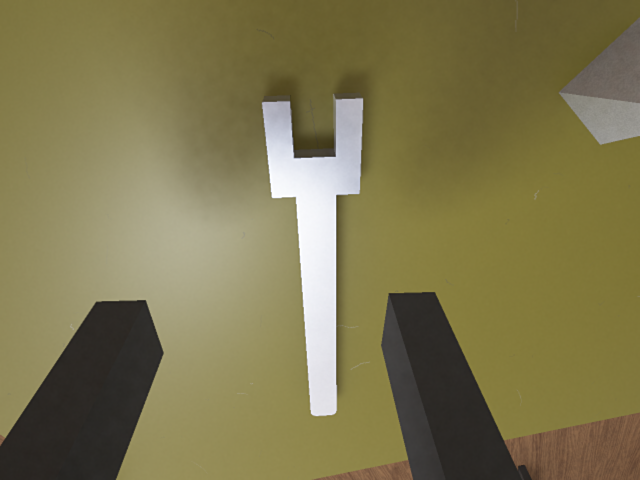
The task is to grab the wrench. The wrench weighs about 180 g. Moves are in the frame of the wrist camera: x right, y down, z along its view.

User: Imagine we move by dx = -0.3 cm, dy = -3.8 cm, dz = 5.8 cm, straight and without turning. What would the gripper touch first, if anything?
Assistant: The table

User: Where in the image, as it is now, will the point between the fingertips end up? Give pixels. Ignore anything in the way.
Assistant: (280, 210)

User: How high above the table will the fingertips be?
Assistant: -2.1 cm

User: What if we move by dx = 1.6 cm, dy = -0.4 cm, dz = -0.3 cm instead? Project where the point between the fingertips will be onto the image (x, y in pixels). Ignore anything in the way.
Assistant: (324, 309)

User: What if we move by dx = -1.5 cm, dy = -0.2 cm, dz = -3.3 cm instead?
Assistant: (180, 346)

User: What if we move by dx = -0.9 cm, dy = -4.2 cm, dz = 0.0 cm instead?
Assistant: (240, 183)

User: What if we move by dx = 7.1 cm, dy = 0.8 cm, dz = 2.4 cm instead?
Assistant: (474, 329)

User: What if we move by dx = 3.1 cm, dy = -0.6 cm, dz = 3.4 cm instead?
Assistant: (361, 287)

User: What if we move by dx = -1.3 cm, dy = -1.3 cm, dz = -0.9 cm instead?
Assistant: (219, 282)
